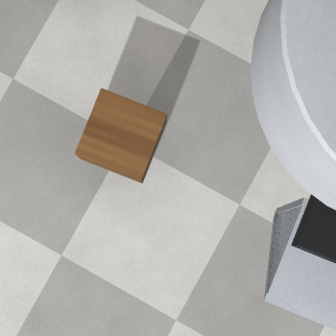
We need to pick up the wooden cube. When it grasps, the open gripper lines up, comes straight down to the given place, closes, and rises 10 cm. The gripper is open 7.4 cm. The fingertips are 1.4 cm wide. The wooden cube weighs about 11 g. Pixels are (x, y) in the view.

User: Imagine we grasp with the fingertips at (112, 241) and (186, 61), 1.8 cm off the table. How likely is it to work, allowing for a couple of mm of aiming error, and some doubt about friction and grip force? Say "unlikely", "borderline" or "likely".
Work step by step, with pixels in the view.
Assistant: Way in: clear.
The fingers overlap it by 0.9 cm from their tips.
Width at the pads: 2.6 cm
Once gripped, the pads press on it head-on.
Weight: about 11 g
Center of mass: (122, 137), 1.1 cm horizontally from the middle of where it's gripped
The pads can hold that.
Answer: likely
